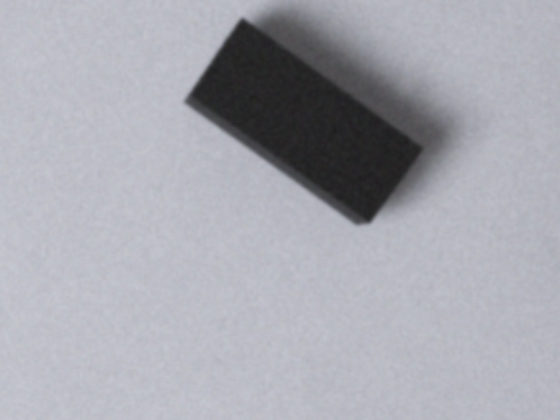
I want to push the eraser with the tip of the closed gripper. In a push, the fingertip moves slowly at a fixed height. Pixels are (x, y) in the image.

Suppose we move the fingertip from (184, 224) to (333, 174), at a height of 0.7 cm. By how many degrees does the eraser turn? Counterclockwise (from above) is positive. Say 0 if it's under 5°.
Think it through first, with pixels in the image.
In the image, it goes mostly right.
The center of mass is at (301, 124).
The push's line passes below the center of mass.
Pushing right, below the center of mass, turns it counterclockwise.
Answer: 31
